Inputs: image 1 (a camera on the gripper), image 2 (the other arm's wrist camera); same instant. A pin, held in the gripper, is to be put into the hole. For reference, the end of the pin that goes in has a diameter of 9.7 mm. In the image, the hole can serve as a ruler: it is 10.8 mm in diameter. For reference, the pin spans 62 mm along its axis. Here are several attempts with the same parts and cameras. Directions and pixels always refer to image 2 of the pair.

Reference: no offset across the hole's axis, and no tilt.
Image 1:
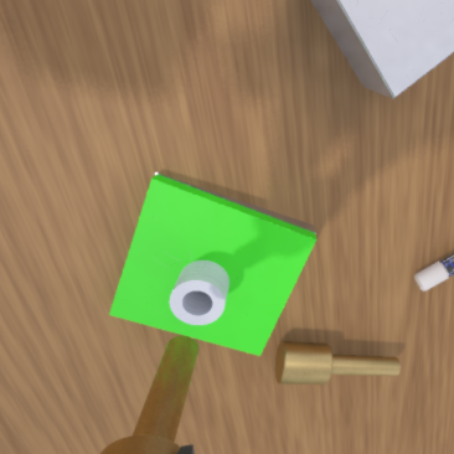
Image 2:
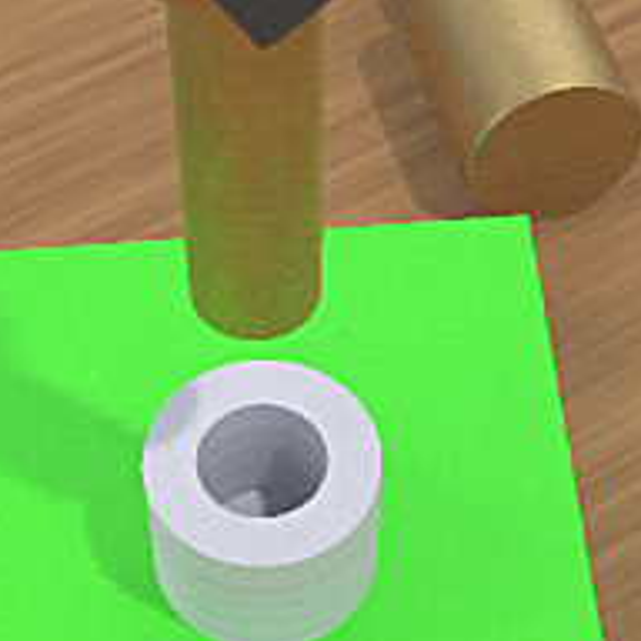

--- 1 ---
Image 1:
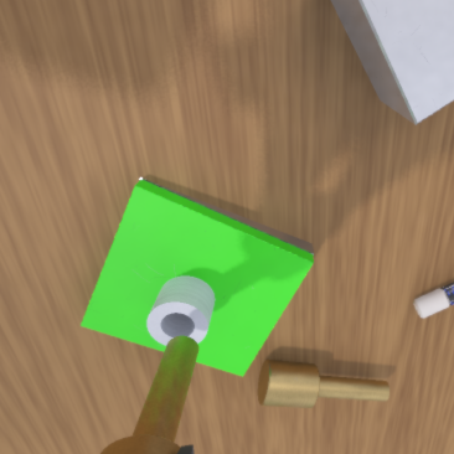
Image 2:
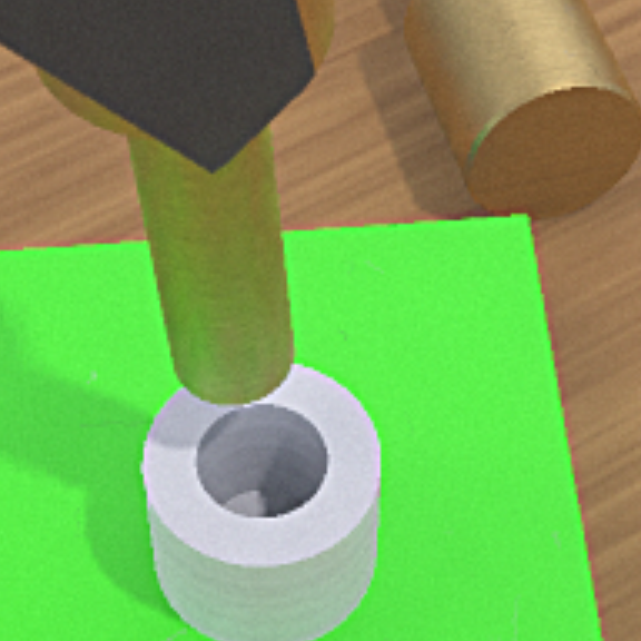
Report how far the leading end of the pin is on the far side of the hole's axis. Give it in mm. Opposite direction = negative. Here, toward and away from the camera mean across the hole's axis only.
3
